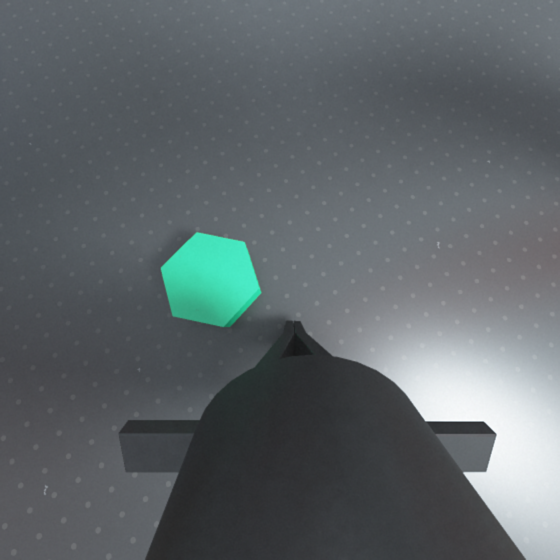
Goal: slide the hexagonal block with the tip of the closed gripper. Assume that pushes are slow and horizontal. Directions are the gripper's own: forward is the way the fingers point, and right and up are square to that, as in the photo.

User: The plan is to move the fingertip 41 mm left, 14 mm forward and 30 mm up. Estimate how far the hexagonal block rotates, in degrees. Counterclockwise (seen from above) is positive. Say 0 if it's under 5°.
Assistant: 19

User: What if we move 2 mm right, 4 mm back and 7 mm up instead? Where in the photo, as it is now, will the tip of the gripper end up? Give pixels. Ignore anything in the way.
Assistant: [297, 325]
